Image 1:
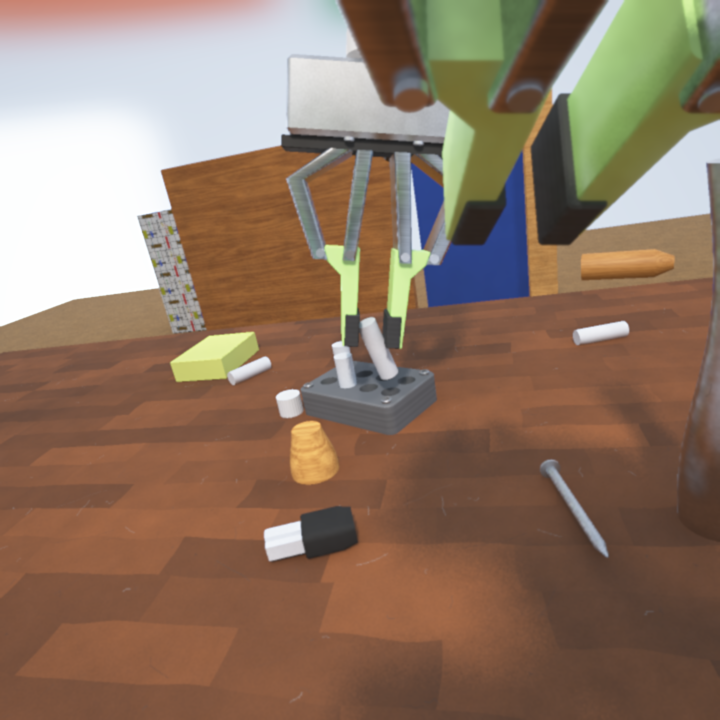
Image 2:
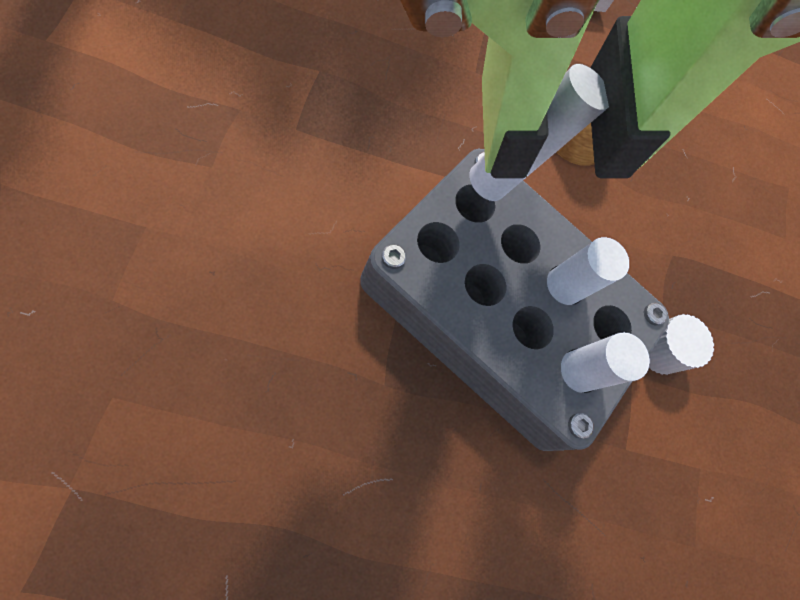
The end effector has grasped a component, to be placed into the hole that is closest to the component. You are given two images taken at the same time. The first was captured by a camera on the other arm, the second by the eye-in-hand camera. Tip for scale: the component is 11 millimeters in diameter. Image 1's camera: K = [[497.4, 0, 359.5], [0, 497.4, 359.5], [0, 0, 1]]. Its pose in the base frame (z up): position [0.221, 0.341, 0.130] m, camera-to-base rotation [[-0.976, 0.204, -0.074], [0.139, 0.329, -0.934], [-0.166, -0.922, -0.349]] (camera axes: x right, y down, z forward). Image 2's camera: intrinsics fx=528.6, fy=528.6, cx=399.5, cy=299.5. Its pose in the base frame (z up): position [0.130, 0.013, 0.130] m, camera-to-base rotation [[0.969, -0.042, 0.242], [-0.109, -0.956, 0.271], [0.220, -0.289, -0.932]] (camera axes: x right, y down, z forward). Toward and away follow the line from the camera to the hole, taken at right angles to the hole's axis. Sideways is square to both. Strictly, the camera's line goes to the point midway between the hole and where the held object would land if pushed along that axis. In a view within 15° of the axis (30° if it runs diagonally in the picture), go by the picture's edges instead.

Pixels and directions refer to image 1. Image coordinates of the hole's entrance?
[390, 391]

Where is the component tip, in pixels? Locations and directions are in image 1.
[389, 374]

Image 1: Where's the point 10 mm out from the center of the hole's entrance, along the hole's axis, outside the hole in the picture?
[388, 376]

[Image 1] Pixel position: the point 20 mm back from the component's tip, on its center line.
[376, 345]

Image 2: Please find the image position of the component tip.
[487, 182]

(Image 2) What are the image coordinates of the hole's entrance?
[475, 203]

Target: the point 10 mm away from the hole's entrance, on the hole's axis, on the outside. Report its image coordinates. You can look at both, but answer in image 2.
[489, 185]

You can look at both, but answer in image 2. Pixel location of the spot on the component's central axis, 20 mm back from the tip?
[539, 133]

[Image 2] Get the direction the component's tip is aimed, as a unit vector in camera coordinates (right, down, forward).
[-0.45, 0.36, 0.82]

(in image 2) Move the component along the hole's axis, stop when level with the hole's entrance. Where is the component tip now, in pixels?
[472, 202]

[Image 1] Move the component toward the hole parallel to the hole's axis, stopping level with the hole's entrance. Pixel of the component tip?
[392, 391]

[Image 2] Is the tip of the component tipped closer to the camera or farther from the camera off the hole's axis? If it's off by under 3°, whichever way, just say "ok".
closer

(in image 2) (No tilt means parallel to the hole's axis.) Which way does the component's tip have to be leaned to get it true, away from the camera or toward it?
Away

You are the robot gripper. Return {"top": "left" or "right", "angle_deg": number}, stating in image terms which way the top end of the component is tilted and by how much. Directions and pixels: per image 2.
{"top": "right", "angle_deg": 8}

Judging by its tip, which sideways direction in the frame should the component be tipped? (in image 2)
Right

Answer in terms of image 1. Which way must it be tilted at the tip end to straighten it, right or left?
left

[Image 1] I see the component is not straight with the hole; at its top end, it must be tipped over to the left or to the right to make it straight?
It must be tipped to the right.
